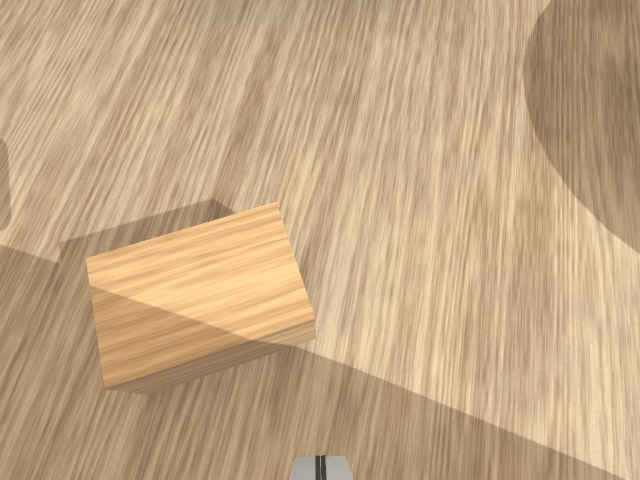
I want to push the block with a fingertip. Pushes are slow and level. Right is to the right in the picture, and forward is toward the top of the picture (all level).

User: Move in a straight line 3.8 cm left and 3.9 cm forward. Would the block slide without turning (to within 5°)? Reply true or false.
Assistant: false

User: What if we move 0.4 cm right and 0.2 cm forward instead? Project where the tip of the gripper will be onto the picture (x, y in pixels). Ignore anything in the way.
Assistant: (336, 453)

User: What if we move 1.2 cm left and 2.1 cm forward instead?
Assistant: (277, 382)

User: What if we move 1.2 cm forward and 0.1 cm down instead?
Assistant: (320, 416)

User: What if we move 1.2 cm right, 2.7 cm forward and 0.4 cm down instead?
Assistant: (358, 363)
